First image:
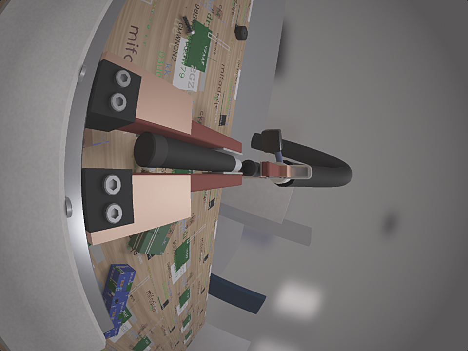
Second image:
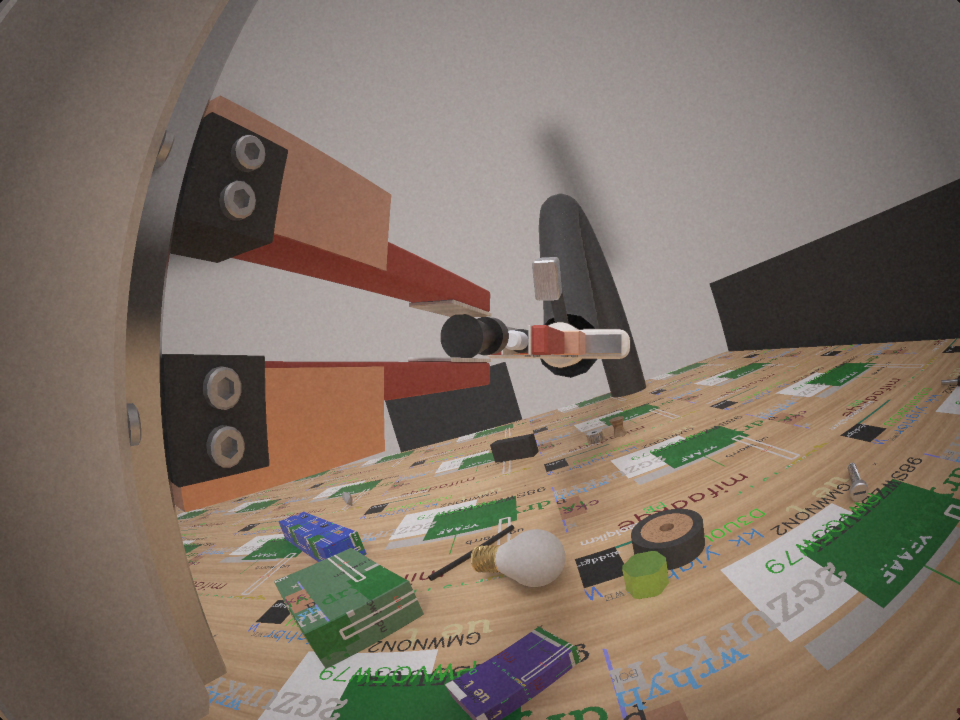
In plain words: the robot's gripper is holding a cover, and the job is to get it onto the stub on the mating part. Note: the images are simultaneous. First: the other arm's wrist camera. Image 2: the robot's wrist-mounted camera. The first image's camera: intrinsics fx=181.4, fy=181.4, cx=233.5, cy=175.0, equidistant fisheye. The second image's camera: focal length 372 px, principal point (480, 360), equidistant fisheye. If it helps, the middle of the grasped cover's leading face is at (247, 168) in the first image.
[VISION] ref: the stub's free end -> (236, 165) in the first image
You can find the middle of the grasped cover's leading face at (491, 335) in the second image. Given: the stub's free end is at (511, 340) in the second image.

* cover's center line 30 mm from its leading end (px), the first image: (254, 169)
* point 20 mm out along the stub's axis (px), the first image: (244, 166)
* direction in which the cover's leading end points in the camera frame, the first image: [-0.34, -0.02, -0.94]
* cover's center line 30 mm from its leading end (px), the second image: (464, 337)
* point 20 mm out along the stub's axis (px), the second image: (498, 338)
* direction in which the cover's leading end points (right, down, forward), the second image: [0.37, -0.07, 0.93]
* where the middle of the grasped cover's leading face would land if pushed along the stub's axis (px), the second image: (509, 337)
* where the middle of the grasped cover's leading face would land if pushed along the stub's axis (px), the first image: (237, 166)

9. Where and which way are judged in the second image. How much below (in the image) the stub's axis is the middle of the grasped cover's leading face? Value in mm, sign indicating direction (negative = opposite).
-1

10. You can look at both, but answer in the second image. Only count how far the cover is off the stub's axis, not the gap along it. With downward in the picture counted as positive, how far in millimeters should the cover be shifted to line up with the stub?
+1 mm

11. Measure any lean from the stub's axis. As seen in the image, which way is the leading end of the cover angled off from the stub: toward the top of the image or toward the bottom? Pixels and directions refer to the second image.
top
